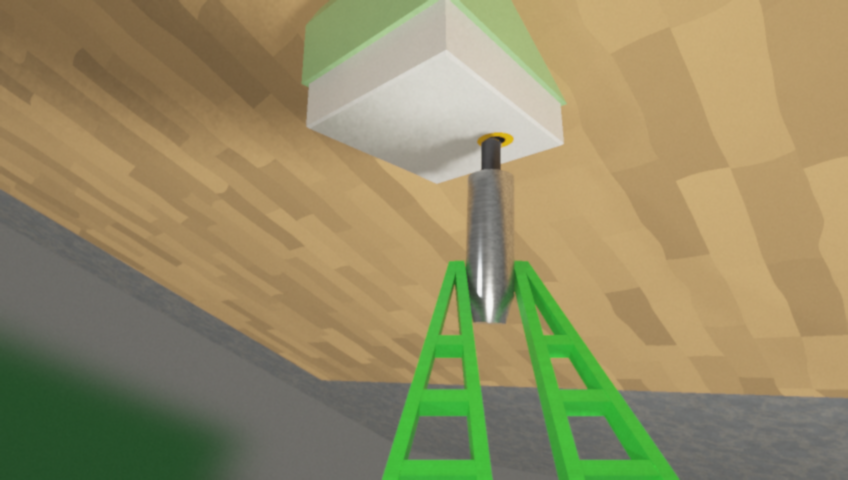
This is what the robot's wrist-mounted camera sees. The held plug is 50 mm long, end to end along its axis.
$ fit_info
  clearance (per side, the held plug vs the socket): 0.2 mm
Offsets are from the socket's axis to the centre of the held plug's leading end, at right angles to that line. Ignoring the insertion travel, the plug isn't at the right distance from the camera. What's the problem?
It's too close to the camera.

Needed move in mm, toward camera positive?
-4.4 mm

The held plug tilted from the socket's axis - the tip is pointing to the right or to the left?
right
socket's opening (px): [495, 140]
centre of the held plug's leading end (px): [491, 141]
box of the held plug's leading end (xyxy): [484, 138, 498, 144]
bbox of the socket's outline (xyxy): [485, 135, 505, 145]
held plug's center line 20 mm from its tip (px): [490, 209]
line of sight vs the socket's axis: 64 deg
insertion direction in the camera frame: [0.00, -0.97, 0.25]
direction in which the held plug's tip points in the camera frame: [0.05, -0.97, 0.25]
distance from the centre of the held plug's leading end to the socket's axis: 4.6 mm
